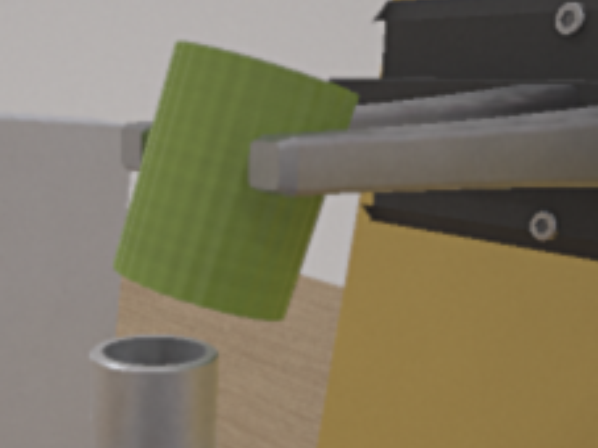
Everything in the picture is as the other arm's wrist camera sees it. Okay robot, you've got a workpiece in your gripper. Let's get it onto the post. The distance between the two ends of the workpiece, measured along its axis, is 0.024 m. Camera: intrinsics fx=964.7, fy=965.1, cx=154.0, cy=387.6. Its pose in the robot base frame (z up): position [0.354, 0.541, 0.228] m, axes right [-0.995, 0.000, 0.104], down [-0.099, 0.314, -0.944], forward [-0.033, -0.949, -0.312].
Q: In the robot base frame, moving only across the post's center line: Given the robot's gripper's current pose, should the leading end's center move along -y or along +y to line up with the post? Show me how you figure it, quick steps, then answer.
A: Move right ≈ -4.9 mm, along [-0.99, 0.02, 0.10]
Move to the far side ≈ -3.3 mm, along [-0.02, -1.00, 0.00]
y: -4.9 × 0.02 + -3.3 × -1.0 = 3.2 mm
So: +y

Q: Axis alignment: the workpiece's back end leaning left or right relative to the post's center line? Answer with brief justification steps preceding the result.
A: Leading end at (198, 291)
20 mm back along its center line: (253, 112)
If it were straight, that would be at (201, 104)
The difference has a component of 53.0 px right
At about 9.48 px/mm, that's 53.0 / 9.48 = 5.6 mm
Its back end leans asin(5.6 / 20) = 16° that way, so its leading end points left
So: Right

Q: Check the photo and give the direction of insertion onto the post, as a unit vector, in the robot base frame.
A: [-0.10, 0.00, -0.99]

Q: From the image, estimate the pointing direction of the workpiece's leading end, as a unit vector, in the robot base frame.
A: [0.18, 0.05, -0.98]

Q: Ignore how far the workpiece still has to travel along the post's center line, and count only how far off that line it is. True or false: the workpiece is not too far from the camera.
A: False

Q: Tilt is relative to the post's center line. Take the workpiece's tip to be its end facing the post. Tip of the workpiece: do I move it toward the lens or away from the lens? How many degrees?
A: Away from the lens, 3°

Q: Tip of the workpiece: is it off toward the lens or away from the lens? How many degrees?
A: Toward the lens, 3°

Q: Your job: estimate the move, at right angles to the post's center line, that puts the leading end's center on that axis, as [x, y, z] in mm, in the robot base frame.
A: [4.9, 3.2, -0.5]

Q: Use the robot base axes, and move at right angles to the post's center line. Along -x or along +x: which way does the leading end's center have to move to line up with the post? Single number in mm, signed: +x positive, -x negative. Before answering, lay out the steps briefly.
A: Move right ≈ -4.9 mm, along [-0.99, 0.02, 0.10]
Move to the far side ≈ -3.3 mm, along [-0.02, -1.00, 0.00]
x: -4.9 × -0.99 + -3.3 × -0.02 = 4.9 mm
So: 4.9
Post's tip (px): (154, 350)
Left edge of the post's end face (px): (90, 350)
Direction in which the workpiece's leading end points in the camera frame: [-0.28, 0.93, 0.26]
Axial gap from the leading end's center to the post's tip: 6.0 mm
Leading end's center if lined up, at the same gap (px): (154, 297)
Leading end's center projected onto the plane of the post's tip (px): (198, 342)
